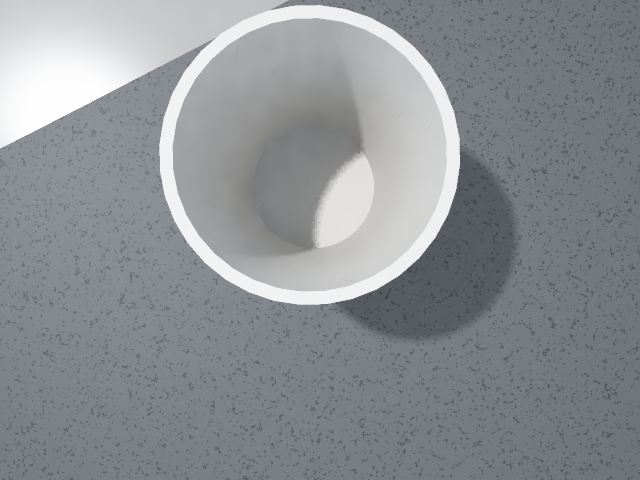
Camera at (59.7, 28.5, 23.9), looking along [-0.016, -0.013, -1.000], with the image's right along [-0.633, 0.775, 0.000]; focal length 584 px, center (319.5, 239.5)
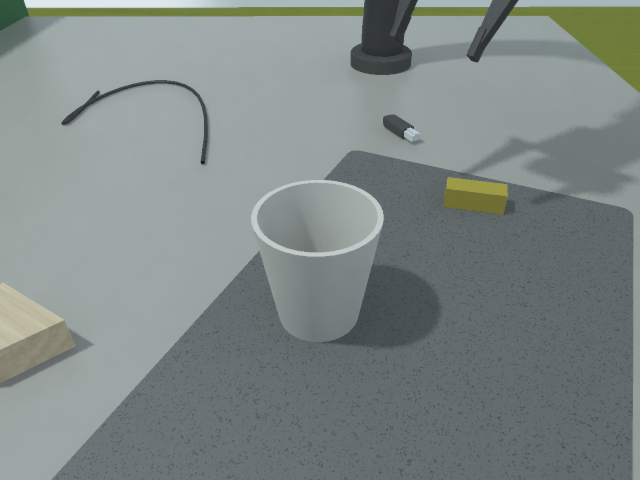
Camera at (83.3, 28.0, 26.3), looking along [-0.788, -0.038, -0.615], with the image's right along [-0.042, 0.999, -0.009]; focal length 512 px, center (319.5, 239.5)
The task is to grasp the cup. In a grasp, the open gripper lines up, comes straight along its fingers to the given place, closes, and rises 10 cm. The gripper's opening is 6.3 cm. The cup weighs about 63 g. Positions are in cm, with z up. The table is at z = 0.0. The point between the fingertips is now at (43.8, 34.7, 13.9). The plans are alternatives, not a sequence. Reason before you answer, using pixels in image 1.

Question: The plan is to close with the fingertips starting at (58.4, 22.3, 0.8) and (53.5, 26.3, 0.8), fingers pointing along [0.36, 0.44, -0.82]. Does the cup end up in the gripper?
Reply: Open fingertips: (220, 128) and (375, 97)
Their height above the table: 0.8 cm
Way in: clear.
The fingers overlap it by 0.6 cm from their tips.
They only catch its edge, so the first finger pushes it aside.
Answer: No

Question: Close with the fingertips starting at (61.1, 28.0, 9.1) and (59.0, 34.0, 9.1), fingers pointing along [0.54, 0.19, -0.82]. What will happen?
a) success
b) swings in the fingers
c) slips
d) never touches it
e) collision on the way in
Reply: Open fingertips: (270, 282) and (503, 367)
Their height above the table: 9.1 cm
Way in: clear.
Between the pads: nothing. They close 0.5 cm short of it.
Answer: d
